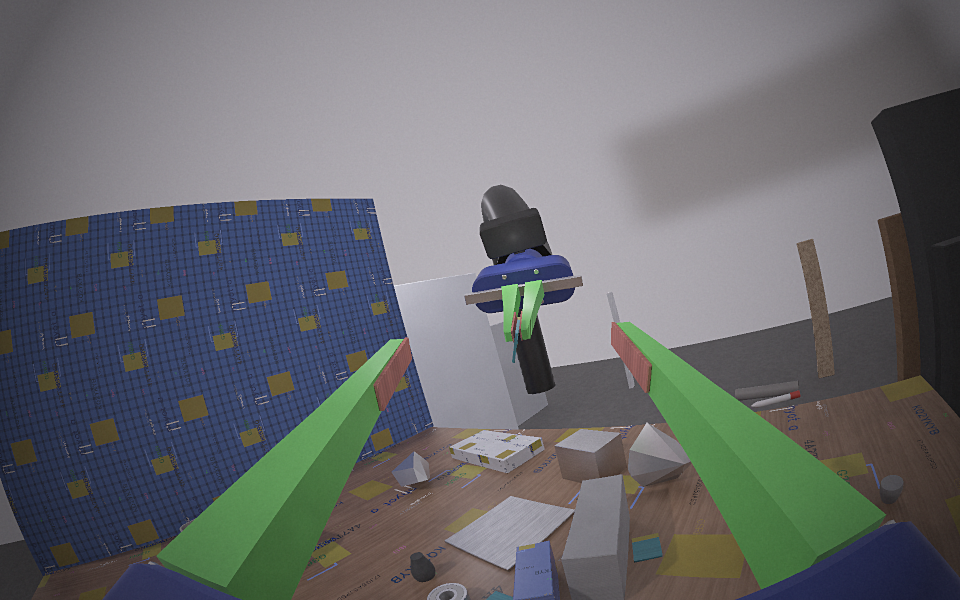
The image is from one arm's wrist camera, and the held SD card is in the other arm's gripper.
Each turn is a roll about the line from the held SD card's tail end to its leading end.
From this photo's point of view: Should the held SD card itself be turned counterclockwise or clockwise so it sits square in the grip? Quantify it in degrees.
16° counterclockwise

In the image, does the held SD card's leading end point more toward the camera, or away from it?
toward

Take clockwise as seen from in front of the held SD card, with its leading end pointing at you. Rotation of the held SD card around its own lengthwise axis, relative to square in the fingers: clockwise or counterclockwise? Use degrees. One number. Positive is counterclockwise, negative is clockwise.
-16

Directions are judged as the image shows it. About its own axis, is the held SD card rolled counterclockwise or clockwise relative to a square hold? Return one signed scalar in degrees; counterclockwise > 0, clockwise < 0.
-16

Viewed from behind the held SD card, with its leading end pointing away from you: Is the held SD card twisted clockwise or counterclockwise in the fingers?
counterclockwise
